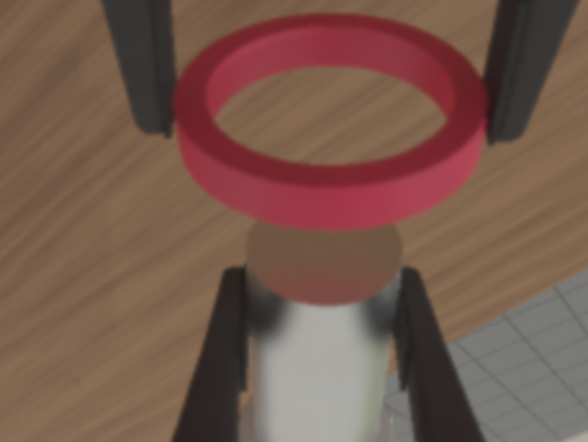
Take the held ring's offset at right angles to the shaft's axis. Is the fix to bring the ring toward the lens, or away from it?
Away from the lens, 5.4 mm.
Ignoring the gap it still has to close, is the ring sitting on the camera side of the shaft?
Yes
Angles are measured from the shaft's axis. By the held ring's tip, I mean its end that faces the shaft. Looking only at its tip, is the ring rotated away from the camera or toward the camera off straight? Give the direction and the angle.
Toward the camera, 3°
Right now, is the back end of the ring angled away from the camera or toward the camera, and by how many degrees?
Away from the camera, 3 degrees
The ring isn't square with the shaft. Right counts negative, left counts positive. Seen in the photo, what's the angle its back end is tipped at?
2°
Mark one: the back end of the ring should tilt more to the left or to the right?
right
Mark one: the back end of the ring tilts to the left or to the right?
left
